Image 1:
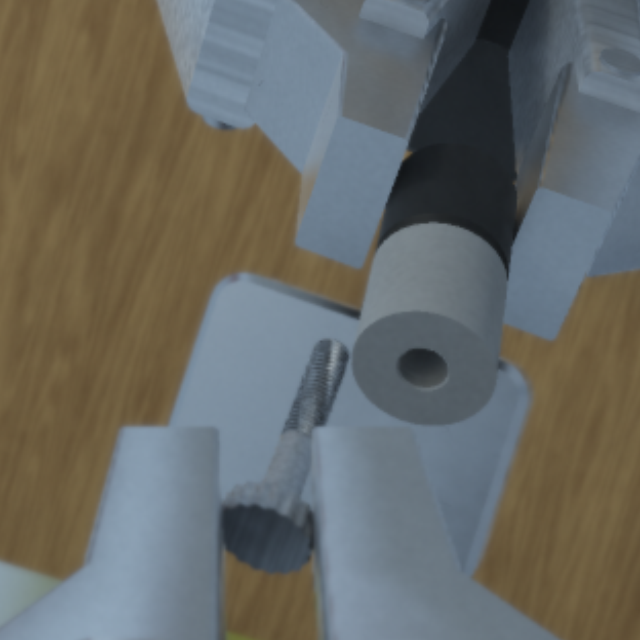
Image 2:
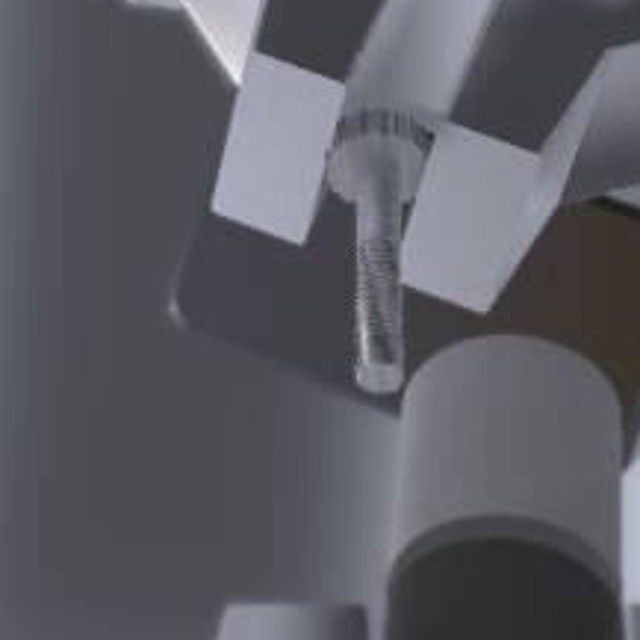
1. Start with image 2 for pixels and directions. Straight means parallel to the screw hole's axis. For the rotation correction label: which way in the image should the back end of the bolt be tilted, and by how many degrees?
Right, 4°
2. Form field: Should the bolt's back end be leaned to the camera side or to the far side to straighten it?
The back end should be leaned 6° to the far side.
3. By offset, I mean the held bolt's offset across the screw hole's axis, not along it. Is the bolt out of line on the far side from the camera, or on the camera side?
On the far side from the camera, 7.2 mm.
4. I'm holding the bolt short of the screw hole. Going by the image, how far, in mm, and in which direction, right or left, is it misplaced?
7.9 mm, left
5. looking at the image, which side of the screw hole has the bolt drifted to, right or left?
left
